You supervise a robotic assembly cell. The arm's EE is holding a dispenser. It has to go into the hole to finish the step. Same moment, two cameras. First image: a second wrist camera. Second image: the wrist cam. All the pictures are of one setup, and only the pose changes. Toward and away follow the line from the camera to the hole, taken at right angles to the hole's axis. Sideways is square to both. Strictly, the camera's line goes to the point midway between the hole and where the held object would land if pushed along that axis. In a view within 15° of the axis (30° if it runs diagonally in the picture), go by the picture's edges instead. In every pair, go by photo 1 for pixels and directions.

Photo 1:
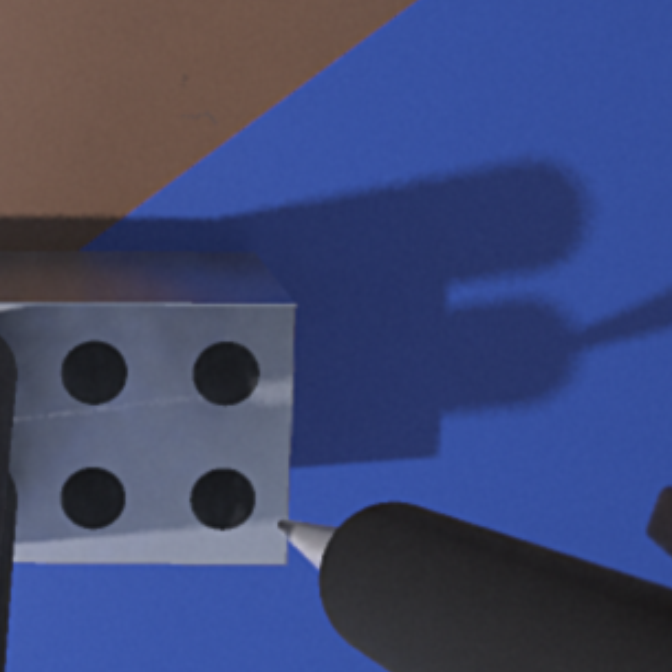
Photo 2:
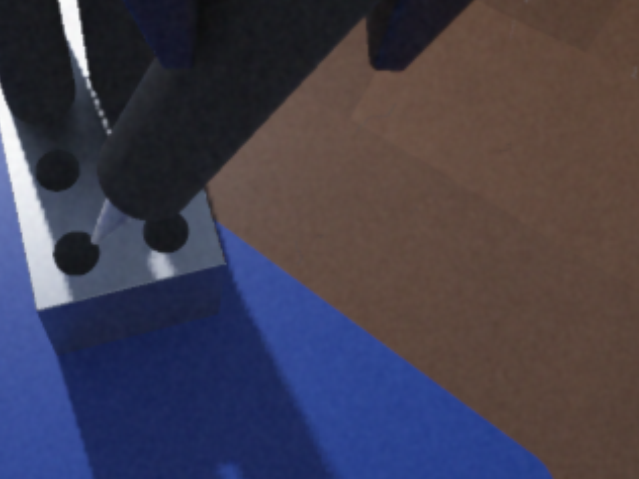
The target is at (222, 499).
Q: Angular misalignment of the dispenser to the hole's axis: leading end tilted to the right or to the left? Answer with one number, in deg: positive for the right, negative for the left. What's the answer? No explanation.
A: -11
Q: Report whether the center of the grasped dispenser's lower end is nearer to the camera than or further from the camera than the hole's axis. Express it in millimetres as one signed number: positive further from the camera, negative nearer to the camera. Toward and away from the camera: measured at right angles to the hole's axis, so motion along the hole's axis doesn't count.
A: -2.2
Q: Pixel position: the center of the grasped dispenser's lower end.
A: (283, 526)
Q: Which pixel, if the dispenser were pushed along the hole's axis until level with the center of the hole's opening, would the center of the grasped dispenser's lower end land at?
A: (260, 471)

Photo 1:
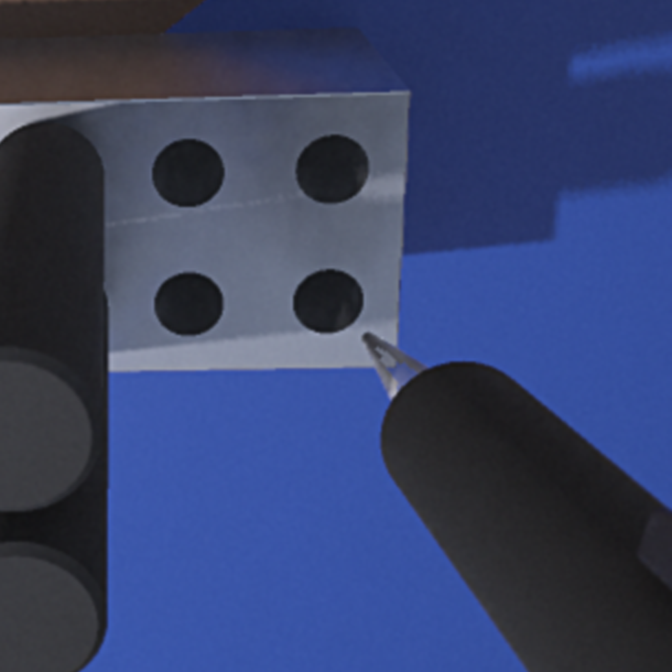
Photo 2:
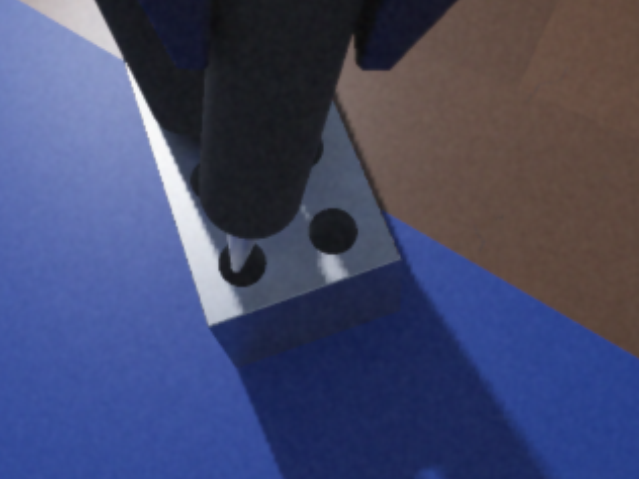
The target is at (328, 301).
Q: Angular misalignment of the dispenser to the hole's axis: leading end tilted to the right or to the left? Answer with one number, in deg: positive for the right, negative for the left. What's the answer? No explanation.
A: -6
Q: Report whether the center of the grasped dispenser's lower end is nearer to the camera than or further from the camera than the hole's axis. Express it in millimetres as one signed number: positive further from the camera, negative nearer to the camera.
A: 2.5
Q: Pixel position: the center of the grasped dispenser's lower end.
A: (368, 338)
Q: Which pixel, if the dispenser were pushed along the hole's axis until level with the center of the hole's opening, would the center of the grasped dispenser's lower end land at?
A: (355, 307)

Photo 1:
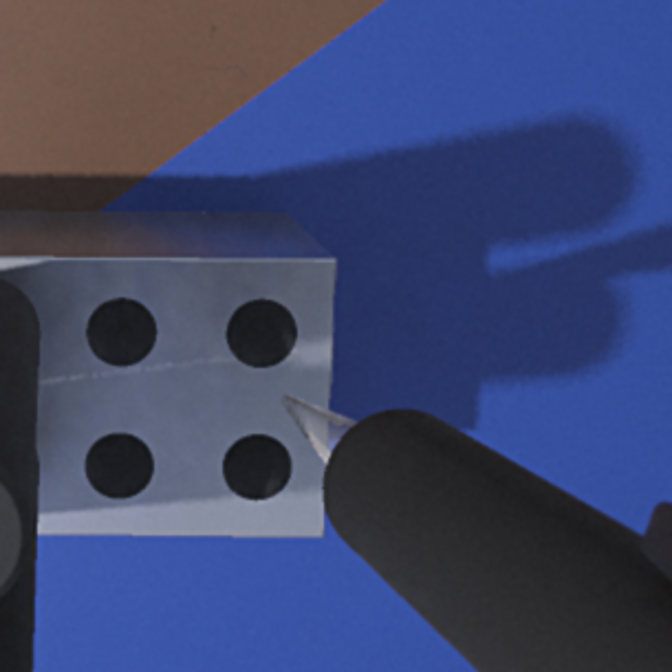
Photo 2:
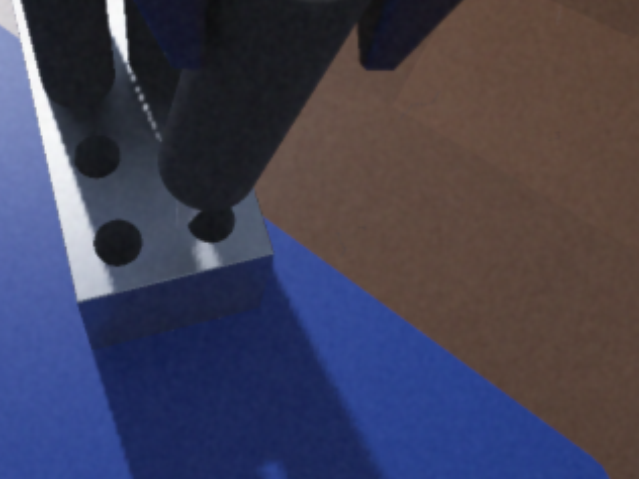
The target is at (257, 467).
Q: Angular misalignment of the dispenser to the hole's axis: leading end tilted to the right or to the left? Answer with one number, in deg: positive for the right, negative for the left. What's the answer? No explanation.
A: -8
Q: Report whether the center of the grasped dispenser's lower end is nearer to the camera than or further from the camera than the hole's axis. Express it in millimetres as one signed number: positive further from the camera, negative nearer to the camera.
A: -10.5
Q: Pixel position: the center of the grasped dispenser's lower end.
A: (286, 401)
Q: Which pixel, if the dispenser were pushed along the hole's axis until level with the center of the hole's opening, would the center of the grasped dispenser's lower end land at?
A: (276, 383)

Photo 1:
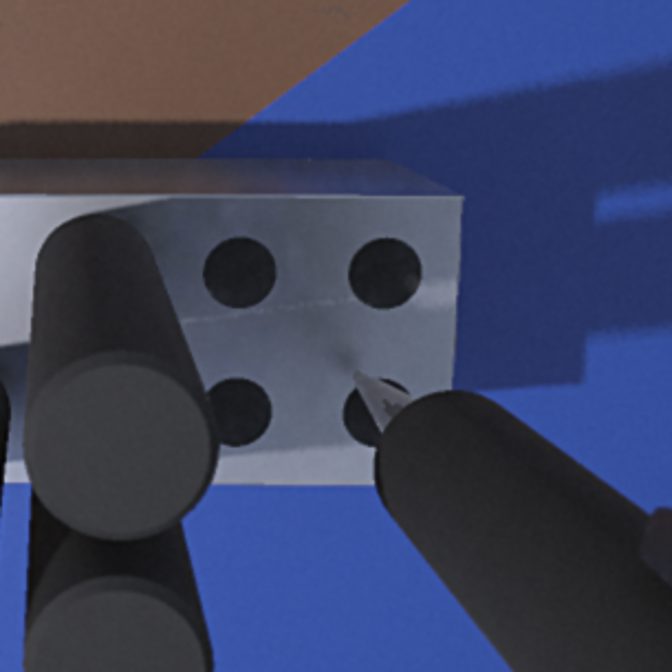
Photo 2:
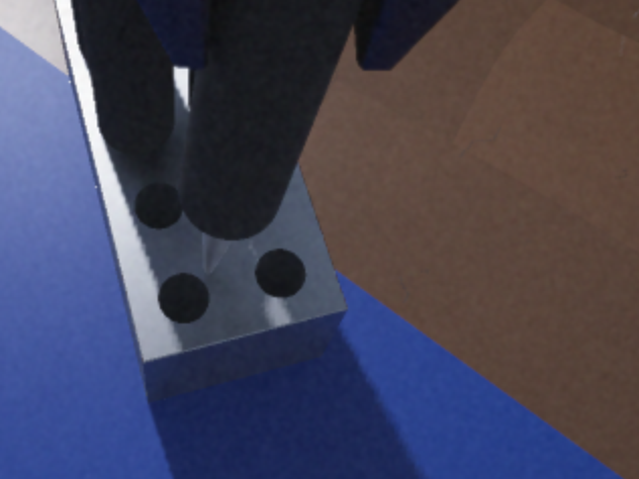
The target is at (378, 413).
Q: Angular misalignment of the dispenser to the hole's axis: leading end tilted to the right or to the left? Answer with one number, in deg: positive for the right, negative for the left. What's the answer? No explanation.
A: -1
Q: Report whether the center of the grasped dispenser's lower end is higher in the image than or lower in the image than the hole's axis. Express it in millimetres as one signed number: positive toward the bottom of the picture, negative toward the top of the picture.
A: -6.2
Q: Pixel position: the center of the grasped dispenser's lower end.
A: (359, 377)
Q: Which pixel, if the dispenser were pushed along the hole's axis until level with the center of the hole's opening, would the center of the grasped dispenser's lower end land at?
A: (354, 371)

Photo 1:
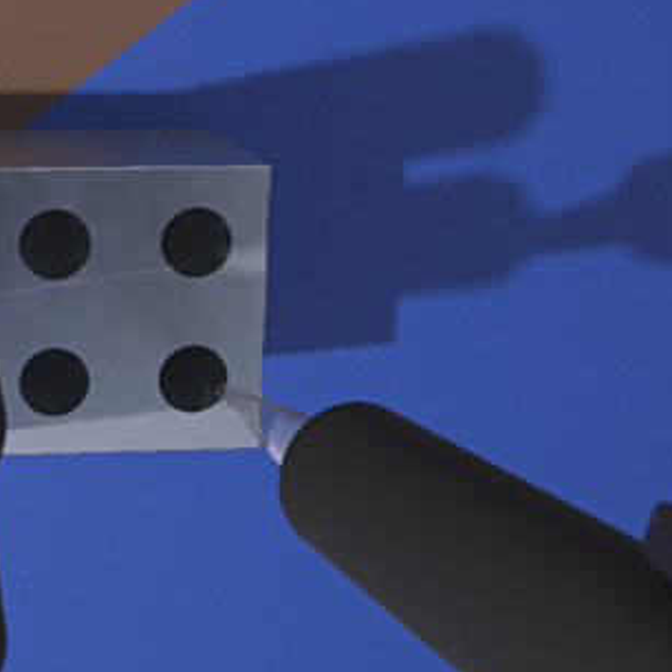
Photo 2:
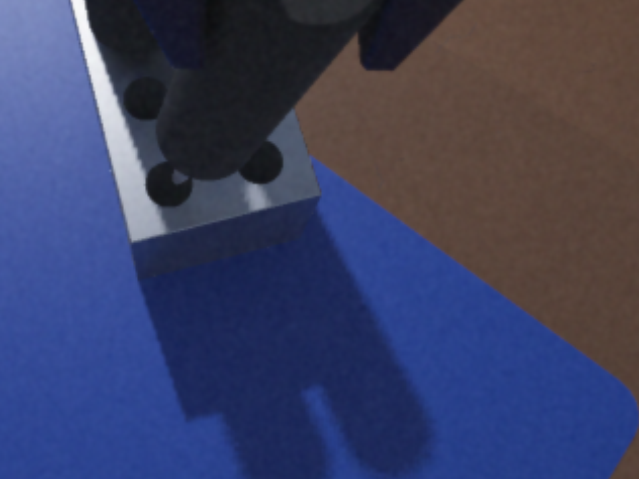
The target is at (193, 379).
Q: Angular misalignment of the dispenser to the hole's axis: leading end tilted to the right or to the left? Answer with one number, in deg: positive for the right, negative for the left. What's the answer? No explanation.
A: -6
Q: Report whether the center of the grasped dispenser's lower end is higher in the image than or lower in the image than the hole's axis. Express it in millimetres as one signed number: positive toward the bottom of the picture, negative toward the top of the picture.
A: -1.3
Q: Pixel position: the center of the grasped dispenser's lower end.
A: (222, 390)
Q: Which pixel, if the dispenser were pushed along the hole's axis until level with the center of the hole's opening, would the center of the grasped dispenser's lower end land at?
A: (207, 370)
